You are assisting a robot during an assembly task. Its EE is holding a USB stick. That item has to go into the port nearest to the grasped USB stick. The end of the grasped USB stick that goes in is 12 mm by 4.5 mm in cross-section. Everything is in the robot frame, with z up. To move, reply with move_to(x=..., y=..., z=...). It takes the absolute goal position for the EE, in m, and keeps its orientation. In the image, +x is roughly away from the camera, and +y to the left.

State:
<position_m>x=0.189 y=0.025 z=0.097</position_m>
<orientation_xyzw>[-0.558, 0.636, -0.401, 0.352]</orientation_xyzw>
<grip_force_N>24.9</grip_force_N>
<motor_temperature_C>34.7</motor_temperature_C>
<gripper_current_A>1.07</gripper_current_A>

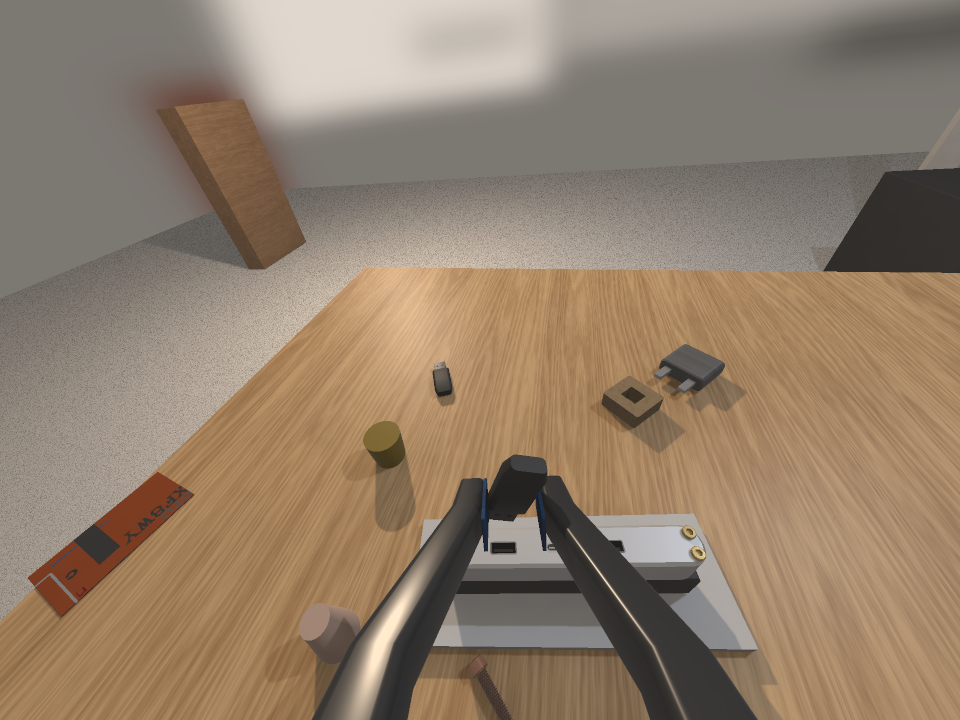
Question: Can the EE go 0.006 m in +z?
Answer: move_to(x=0.189, y=0.025, z=0.103)

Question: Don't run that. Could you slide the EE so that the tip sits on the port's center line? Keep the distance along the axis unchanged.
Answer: move_to(x=0.188, y=0.025, z=0.097)
